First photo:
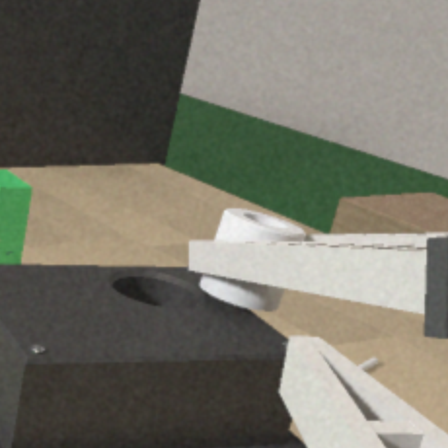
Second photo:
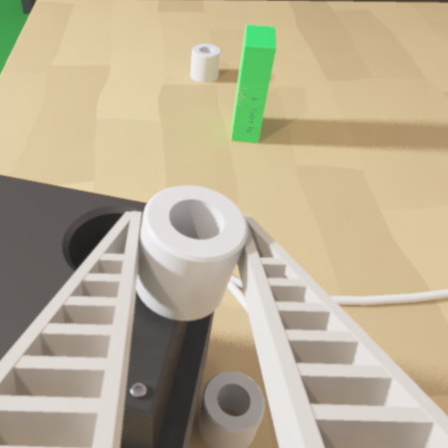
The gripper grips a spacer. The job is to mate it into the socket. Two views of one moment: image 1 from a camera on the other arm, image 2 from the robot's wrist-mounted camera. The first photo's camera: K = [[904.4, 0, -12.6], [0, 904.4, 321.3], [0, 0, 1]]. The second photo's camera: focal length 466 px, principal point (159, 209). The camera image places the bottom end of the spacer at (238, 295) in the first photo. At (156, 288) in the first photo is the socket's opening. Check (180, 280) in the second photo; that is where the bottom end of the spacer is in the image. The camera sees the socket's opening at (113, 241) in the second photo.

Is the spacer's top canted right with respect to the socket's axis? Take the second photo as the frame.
Yes
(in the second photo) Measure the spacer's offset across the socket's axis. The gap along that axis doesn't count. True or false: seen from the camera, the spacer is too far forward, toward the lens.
True
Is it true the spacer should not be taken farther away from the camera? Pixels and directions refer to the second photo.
No
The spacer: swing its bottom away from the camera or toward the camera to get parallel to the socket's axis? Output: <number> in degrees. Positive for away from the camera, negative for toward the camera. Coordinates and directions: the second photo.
0
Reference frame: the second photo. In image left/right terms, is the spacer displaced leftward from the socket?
No
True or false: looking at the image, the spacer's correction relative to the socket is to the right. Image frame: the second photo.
False
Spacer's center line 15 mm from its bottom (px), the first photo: (252, 256)
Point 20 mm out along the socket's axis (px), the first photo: (167, 237)
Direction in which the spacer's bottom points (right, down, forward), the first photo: [-0.23, 0.91, 0.34]
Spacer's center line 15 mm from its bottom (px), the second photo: (188, 250)
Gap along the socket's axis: 0.0027 m
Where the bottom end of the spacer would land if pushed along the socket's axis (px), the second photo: (179, 285)
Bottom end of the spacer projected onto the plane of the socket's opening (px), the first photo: (237, 302)
